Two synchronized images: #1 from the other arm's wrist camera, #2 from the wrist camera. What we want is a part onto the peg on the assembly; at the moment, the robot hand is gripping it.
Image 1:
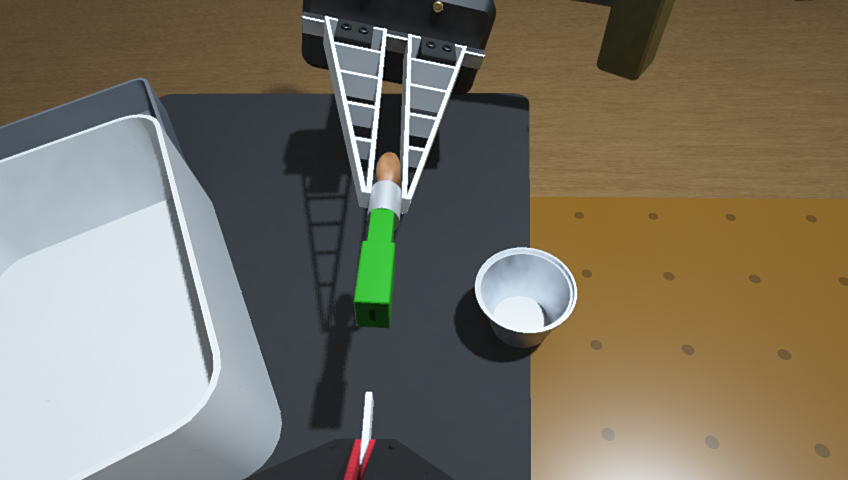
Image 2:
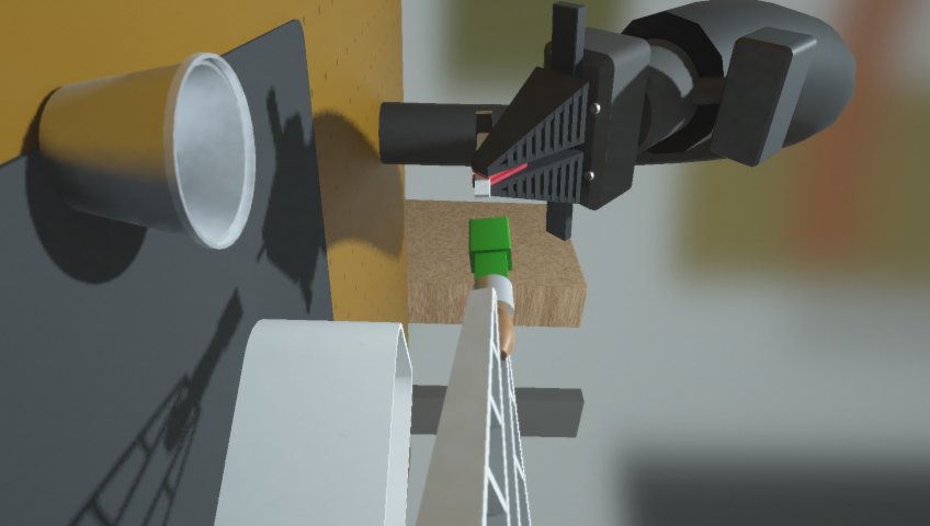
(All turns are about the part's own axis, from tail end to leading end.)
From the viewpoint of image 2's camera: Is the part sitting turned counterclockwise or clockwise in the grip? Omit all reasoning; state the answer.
clockwise
